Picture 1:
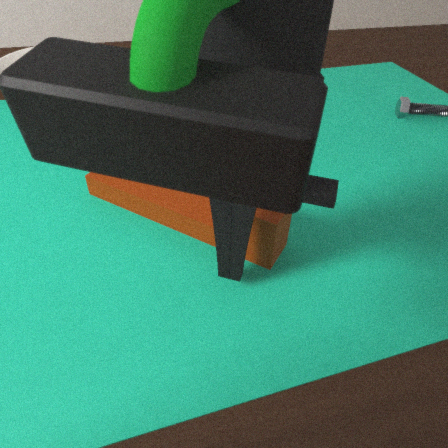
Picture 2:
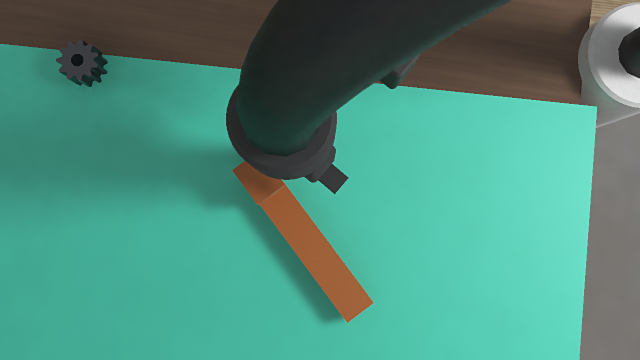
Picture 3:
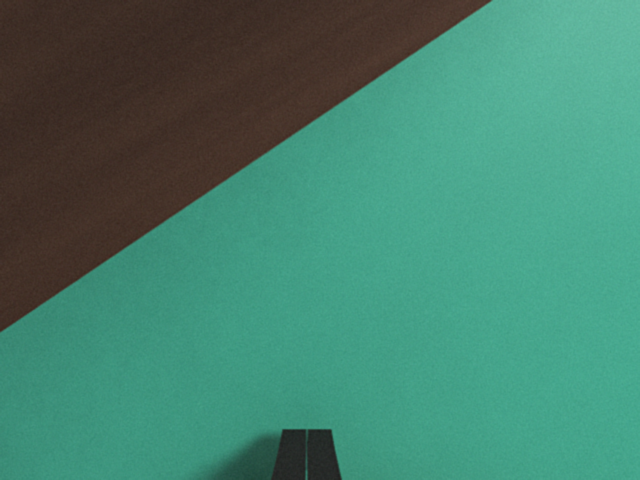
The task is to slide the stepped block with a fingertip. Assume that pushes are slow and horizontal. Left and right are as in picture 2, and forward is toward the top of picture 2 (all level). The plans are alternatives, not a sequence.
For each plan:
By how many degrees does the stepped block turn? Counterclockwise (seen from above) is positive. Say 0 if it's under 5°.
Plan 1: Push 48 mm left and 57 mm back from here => 37
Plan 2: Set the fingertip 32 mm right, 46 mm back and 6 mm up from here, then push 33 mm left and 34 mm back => -25
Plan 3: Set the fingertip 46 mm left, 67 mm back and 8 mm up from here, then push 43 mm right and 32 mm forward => -18
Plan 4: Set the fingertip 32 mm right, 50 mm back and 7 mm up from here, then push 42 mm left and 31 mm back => -31
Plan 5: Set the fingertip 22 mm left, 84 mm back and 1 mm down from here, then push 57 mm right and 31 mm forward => 36
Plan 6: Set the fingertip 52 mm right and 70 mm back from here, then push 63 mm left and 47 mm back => -41
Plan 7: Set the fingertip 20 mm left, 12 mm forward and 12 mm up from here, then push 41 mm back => 11
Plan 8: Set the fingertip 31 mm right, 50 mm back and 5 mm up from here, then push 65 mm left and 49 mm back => -50
